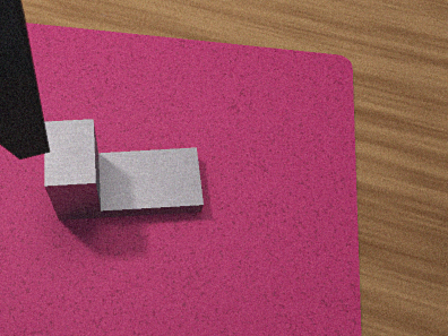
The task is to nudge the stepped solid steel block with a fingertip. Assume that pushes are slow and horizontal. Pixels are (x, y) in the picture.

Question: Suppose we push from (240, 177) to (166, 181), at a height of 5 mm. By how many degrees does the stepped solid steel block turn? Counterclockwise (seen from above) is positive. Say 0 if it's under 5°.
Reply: 0
